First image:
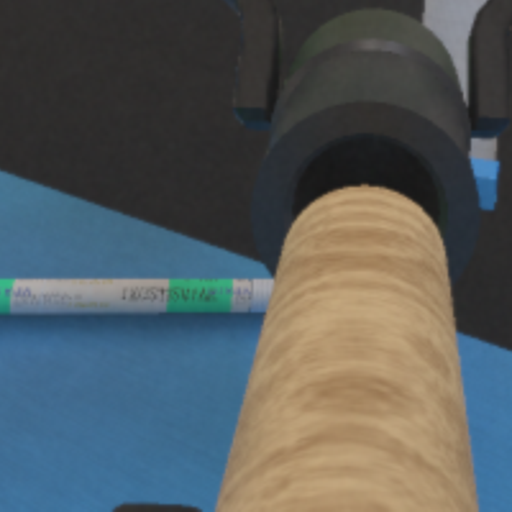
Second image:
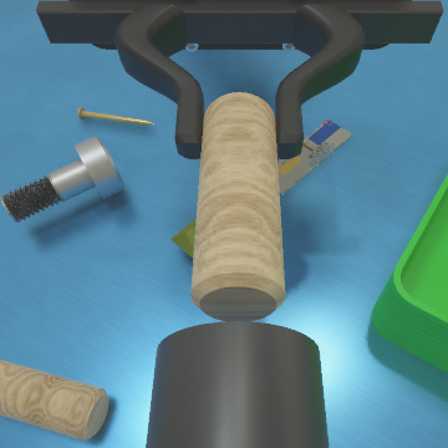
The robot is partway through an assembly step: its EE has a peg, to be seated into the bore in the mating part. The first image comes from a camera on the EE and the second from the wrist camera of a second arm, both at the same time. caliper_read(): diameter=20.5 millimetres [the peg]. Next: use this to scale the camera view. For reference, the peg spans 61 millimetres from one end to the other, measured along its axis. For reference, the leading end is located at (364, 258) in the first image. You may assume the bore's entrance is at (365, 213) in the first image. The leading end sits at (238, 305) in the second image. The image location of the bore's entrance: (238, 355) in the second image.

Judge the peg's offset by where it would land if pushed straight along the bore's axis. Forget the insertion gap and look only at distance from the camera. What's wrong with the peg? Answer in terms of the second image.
Too far from the camera.
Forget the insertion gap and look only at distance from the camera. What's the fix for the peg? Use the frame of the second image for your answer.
Move it toward the camera.
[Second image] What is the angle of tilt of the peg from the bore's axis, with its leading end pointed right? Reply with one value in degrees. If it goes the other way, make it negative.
0
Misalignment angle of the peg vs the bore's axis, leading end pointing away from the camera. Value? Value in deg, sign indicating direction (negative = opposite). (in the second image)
0
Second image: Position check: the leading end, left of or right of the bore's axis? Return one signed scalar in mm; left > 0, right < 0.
0.1
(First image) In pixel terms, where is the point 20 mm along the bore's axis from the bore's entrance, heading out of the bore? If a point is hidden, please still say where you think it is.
(361, 287)
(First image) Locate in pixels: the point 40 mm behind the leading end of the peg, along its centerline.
(349, 495)
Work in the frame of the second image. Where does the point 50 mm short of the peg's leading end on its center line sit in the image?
(239, 144)
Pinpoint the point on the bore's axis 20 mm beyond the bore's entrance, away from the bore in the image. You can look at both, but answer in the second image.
(238, 270)
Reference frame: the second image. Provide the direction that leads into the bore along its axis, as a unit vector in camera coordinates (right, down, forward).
[0.00, 0.85, -0.53]
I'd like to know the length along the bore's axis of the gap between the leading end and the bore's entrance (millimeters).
11.5 mm
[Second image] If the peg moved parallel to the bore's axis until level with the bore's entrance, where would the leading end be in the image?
(237, 357)
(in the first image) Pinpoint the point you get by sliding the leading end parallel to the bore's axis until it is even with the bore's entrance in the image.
(366, 219)
